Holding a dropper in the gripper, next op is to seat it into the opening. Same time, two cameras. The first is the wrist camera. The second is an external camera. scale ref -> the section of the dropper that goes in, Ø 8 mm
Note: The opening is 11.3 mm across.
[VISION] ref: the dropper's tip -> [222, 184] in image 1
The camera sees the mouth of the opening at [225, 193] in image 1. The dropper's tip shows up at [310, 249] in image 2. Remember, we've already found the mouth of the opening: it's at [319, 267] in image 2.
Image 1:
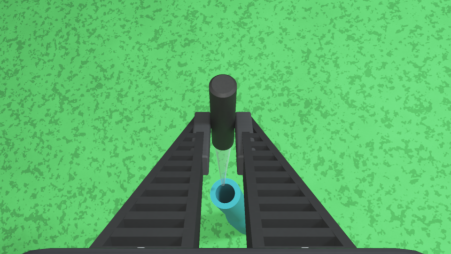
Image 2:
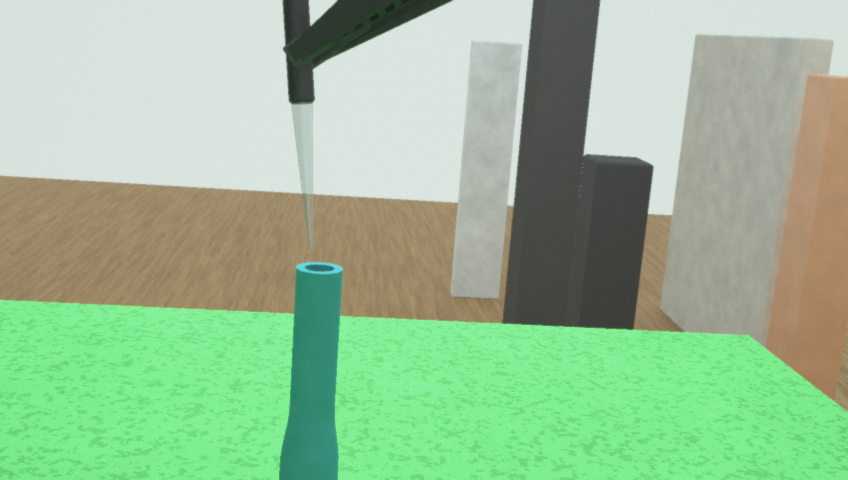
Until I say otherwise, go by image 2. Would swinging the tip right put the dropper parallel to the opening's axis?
No
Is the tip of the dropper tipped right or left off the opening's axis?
Right
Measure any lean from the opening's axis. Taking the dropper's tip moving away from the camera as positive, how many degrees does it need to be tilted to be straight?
10°
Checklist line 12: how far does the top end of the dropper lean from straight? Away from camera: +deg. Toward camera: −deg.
10°
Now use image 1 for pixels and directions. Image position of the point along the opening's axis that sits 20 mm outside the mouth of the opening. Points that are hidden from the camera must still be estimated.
[219, 186]
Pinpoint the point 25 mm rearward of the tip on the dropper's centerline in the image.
[222, 167]
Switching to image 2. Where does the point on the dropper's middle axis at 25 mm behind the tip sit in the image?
[306, 182]
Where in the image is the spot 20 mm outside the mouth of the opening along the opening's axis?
[322, 215]
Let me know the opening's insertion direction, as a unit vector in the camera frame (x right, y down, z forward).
[-0.07, 0.97, 0.21]
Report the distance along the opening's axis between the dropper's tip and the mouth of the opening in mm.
7.0 mm
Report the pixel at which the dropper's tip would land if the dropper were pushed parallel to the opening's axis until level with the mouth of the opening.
[310, 267]
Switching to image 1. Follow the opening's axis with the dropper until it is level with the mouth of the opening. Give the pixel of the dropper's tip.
[224, 187]
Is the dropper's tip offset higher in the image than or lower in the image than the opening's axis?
Higher
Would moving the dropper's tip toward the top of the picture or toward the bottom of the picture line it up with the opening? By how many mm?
3.6 mm down
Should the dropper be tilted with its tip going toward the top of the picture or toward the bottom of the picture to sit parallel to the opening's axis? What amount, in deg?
8° up
